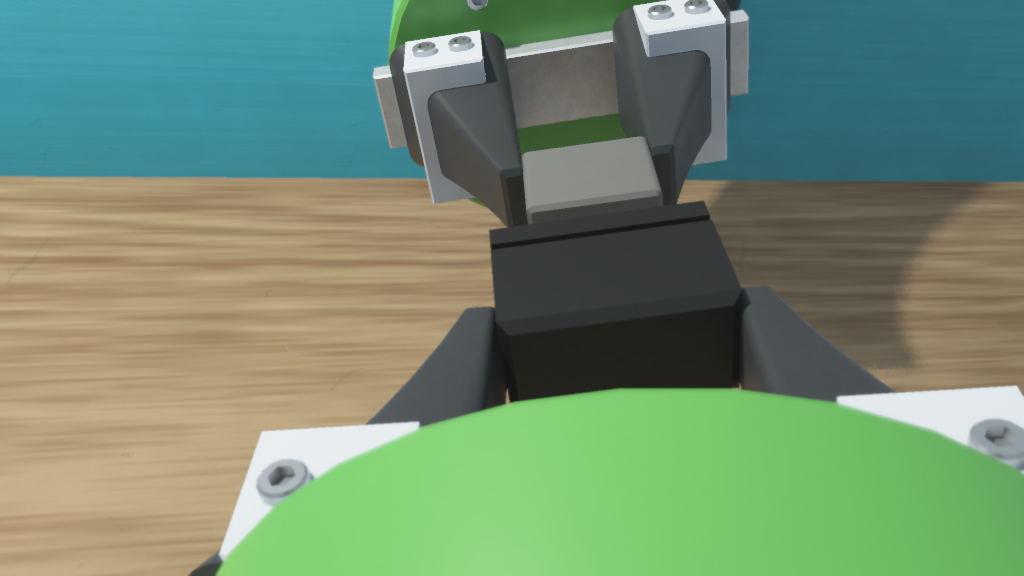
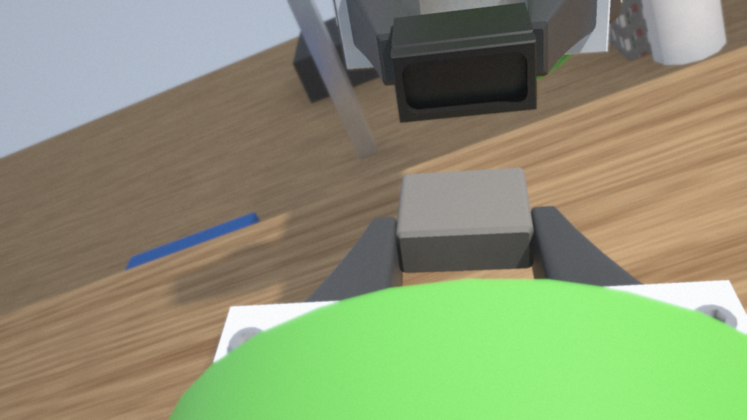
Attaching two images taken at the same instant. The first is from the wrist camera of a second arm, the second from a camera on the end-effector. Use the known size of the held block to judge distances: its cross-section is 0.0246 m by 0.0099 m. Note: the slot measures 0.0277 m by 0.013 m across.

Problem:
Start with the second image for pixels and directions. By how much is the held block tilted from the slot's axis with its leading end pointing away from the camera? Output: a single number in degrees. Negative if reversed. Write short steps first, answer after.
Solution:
If it were straight, the held block would be seen about 35° from end-on
It's seen about 33° from end-on
Its back end leans 35 - 33 = 2° toward the camera, so its leading end points away from the camera
Answer: 2
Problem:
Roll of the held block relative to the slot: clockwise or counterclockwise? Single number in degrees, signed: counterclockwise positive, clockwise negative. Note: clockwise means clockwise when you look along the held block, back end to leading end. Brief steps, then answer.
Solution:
Across its leading end, its midline runs from (407, 192) to (520, 186)
Matched to the slot, that would run from (407, 193) to (520, 185)
So it's rolled about 1° clockwise
Answer: -1
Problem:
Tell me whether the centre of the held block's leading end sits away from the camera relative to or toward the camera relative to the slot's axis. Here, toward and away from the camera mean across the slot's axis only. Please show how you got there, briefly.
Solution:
The second image: leading end at (463, 189), slot at (465, 84)
The first image: leading end at (596, 223), slot at (599, 261)
Let g be the gap along the axis, d the offset away from the second image's camera, and s the offset to the right in the second image
s ≈ -2.3 mm
In the second image it looks 21.1 mm out along the axis: 0.45 g + 0.89 d + 0.01 s = 21.1
In the first image it looks 6.9 mm out along the axis: 0.58 g - 0.81 d + 0.1 s = 6.9
Solving: g = 26.6 mm, d = 10.3 mm
Answer: Away
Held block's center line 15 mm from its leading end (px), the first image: (588, 179)
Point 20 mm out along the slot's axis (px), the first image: (583, 194)
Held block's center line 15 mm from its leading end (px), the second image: (464, 233)
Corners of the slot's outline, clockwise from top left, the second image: (400, 64), (527, 50), (527, 103), (407, 115)
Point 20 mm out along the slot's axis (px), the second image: (469, 129)
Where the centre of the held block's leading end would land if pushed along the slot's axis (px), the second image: (458, 124)
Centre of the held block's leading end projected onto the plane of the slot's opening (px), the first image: (618, 311)
